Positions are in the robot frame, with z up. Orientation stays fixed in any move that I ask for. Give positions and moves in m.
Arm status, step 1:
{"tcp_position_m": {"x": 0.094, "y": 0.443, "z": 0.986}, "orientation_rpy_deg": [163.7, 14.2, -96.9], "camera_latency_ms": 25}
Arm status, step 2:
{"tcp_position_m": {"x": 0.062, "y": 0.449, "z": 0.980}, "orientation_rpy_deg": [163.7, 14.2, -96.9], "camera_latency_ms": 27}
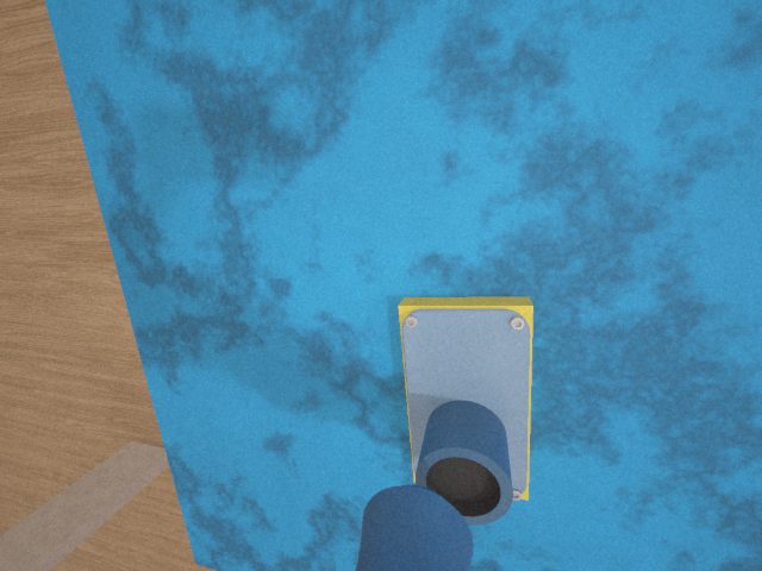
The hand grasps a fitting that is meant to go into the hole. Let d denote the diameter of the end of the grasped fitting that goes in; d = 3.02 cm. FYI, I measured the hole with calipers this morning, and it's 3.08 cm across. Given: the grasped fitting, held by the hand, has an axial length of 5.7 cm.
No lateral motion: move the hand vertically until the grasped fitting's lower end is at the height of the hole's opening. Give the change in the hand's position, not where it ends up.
{"x": 0.000, "y": 0.000, "z": -0.018}
